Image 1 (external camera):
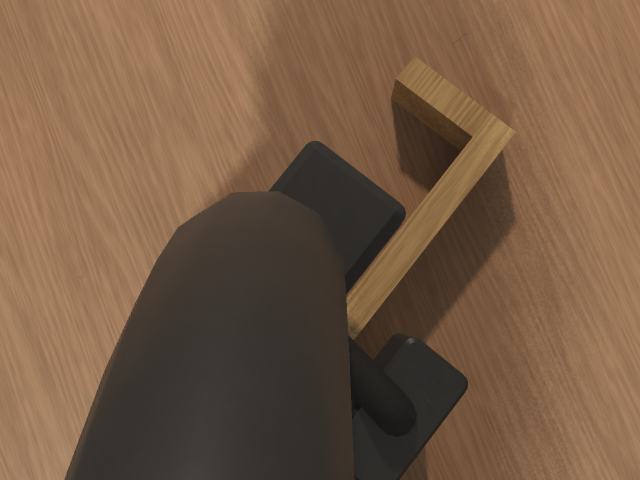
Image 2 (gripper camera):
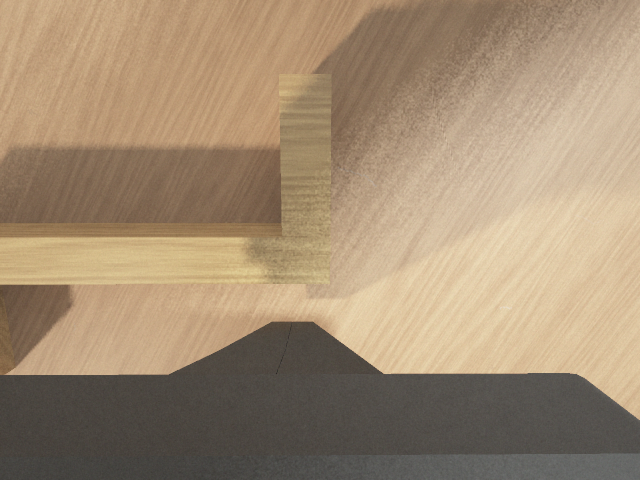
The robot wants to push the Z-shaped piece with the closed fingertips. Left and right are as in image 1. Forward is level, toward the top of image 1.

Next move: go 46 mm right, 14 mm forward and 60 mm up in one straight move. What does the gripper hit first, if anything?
Nothing
